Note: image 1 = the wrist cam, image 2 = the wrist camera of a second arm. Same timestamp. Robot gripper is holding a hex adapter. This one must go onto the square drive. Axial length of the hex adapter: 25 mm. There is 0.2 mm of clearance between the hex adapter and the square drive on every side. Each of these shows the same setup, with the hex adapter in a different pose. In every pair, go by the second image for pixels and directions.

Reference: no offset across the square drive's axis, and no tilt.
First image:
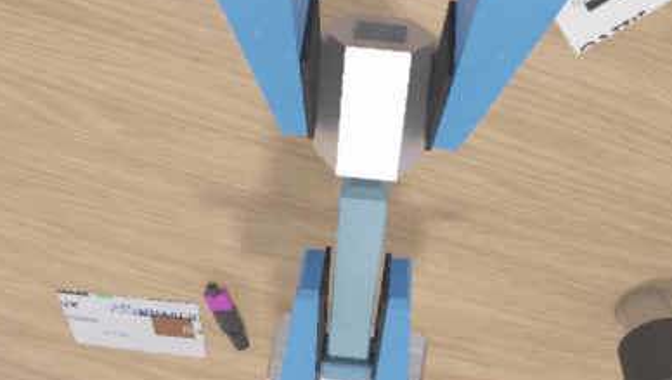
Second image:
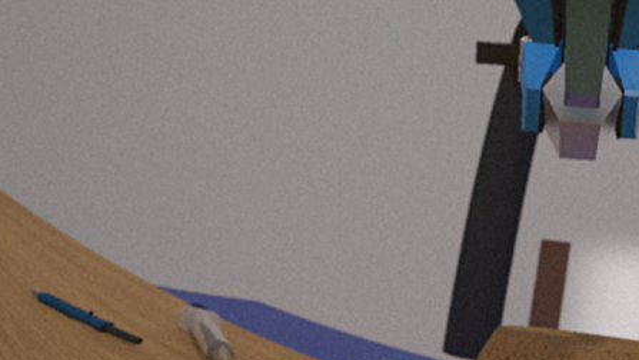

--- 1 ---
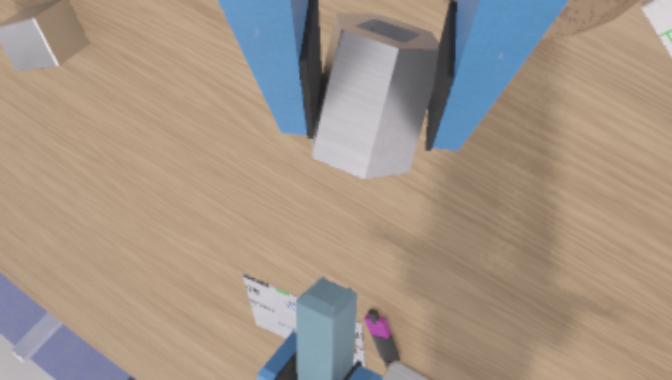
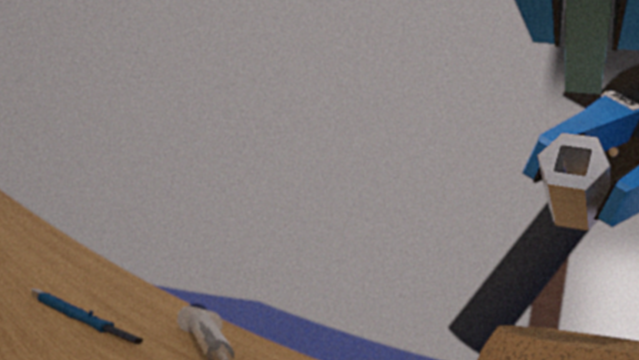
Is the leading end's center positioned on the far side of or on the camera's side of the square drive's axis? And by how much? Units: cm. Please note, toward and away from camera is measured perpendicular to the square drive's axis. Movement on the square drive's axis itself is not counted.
1.16 cm to the camera's side
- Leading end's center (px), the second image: (573, 160)
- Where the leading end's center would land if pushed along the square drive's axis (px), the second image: (575, 119)
